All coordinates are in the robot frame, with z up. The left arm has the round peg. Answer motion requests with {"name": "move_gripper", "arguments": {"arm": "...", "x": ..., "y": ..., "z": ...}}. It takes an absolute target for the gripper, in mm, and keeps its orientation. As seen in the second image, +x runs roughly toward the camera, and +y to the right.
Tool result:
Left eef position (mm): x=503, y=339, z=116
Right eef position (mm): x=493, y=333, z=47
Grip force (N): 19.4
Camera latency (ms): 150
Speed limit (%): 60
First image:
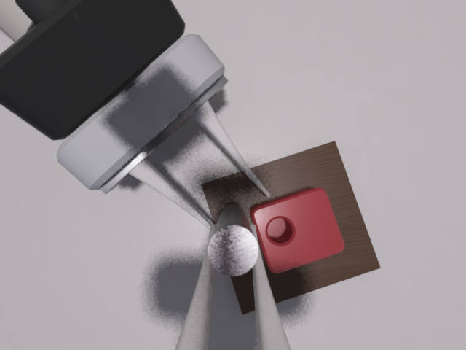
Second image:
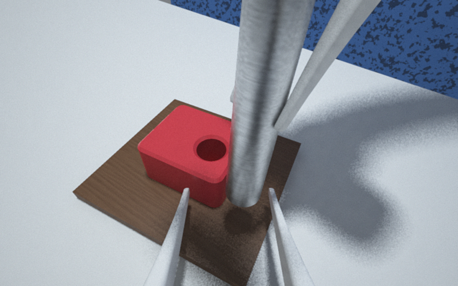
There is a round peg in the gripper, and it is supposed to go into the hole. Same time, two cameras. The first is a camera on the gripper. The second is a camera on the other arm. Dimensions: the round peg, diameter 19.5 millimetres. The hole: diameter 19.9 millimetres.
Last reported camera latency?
150 ms

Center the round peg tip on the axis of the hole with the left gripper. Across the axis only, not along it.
{"name": "move_gripper", "arguments": {"arm": "left", "x": 467, "y": 324, "z": 116}}
